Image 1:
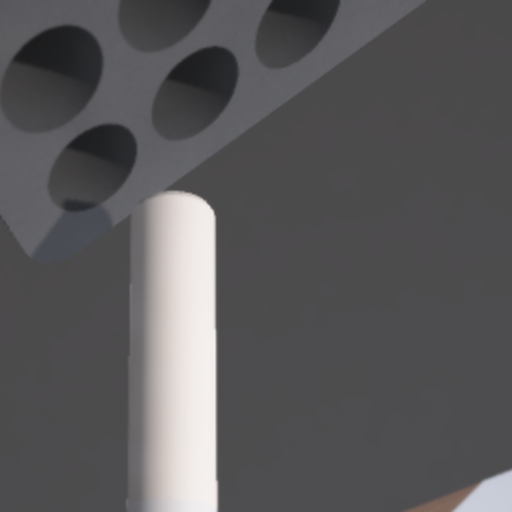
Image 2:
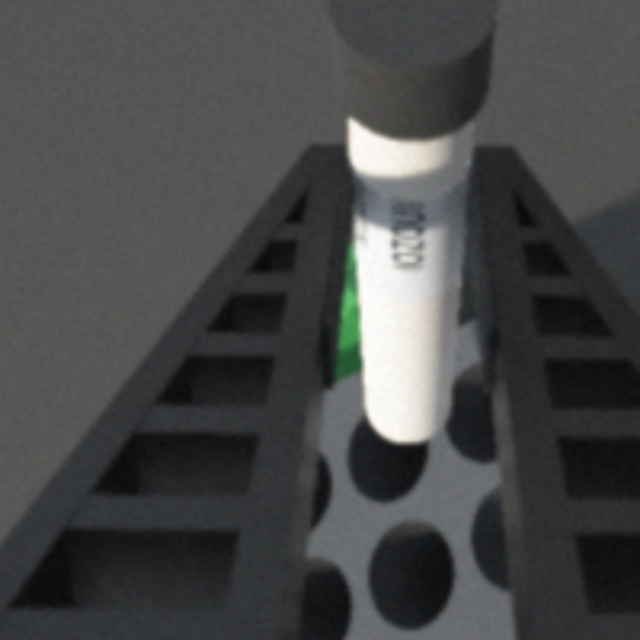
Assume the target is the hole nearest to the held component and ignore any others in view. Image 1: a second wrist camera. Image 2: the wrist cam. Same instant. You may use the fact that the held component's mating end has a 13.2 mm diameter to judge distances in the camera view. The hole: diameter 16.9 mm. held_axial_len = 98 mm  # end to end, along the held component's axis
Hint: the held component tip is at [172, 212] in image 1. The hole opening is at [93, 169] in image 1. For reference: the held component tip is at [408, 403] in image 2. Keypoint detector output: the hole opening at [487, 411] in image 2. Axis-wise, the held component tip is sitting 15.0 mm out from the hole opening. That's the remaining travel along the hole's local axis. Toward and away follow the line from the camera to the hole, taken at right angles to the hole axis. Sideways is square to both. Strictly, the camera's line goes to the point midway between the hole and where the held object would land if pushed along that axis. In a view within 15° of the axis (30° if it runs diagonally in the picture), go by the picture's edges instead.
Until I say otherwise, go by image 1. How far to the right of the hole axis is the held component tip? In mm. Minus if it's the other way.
5.7
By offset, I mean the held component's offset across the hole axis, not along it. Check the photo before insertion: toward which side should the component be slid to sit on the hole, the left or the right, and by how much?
The left, 5.7 mm
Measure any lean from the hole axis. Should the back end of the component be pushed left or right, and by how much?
Right, 34.2°
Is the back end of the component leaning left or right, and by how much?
Left, 34.2°
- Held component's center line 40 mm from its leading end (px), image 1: [172, 455]
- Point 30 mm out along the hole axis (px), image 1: [193, 297]
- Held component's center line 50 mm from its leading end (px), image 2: [410, 250]
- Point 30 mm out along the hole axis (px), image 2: [386, 376]
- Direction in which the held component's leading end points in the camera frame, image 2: [-0.01, 0.59, 0.81]
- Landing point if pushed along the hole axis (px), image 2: [457, 419]
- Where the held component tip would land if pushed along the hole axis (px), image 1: [123, 150]
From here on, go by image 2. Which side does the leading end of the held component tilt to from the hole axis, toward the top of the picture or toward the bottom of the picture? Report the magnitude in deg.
Down, 21.3°
